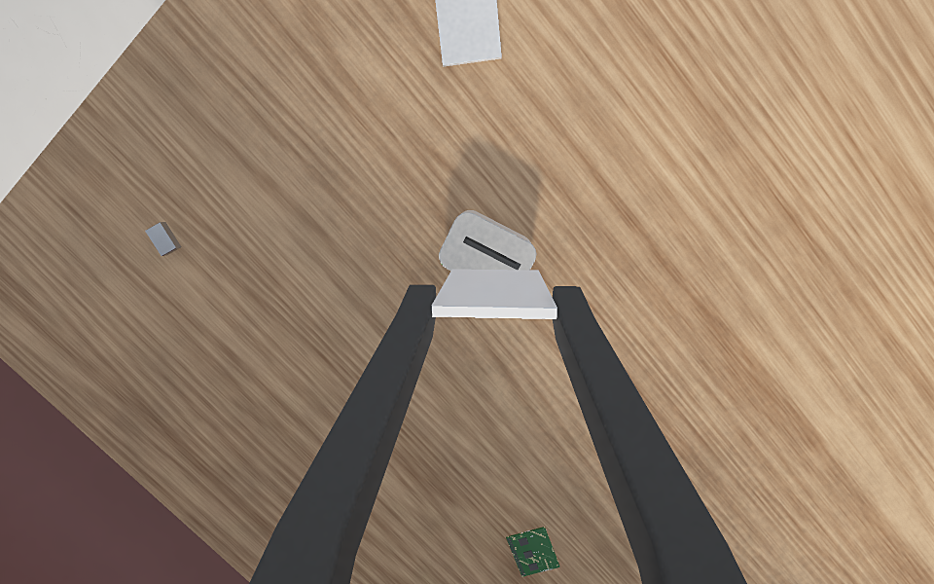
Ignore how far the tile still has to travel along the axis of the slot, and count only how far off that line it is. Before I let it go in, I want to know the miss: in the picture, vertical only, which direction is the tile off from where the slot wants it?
Up

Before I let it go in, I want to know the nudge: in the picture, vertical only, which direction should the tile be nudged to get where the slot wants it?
Down

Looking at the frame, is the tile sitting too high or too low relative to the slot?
Too high

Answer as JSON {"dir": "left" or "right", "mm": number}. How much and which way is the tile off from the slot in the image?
{"dir": "right", "mm": 1.4}

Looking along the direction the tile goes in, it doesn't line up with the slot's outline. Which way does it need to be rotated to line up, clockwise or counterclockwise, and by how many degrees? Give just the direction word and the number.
clockwise 27

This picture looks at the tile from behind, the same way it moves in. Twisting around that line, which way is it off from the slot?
Counterclockwise.

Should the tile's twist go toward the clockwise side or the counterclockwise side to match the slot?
clockwise
